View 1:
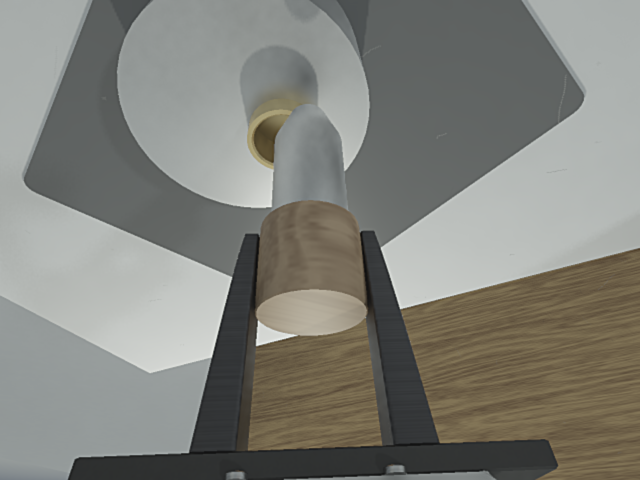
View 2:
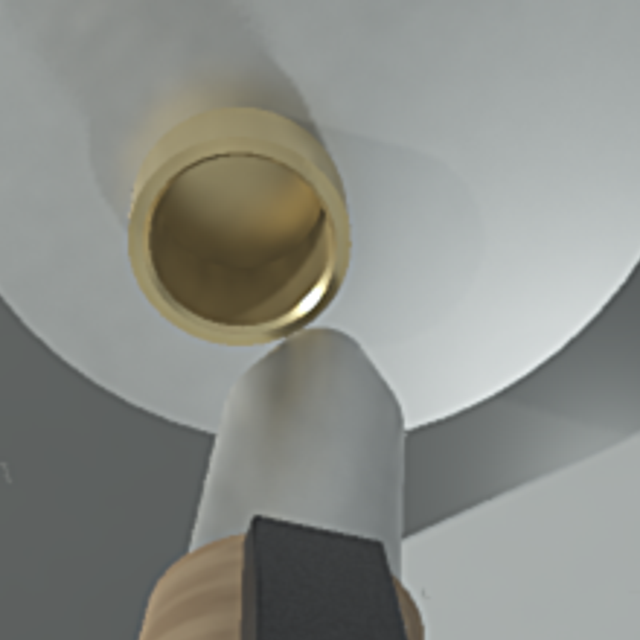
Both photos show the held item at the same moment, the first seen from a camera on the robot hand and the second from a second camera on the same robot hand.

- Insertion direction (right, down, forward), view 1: [-0.04, -0.74, 0.67]
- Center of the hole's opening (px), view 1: [282, 142]
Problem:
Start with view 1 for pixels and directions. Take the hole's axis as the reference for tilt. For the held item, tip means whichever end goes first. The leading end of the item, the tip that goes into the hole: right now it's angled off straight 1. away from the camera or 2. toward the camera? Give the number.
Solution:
2
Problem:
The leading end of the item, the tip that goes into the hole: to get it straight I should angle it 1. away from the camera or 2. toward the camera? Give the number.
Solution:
1
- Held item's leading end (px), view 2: [320, 372]
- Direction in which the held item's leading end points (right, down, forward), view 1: [-0.03, -0.82, 0.57]
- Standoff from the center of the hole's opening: 9 mm
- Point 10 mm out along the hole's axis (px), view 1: [282, 154]
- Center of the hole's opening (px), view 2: [239, 249]
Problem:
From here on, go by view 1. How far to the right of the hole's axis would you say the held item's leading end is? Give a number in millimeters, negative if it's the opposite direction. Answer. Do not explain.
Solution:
12
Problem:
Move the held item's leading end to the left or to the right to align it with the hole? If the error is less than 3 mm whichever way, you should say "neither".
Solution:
Left
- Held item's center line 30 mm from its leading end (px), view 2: [306, 480]
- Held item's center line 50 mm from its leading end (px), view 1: [309, 203]
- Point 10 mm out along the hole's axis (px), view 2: [240, 281]
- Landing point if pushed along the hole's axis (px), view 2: [317, 342]
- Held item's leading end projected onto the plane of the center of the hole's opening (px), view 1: [307, 110]
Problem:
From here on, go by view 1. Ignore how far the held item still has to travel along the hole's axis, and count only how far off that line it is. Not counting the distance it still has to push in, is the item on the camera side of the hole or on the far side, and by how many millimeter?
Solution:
On the camera side, 18 mm.
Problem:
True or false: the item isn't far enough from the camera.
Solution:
True
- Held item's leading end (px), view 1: [307, 119]
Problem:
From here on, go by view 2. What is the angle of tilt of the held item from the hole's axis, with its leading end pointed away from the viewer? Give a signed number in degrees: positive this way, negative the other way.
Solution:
3
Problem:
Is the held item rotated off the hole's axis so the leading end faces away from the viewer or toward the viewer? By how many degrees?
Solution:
Away, 3 degrees
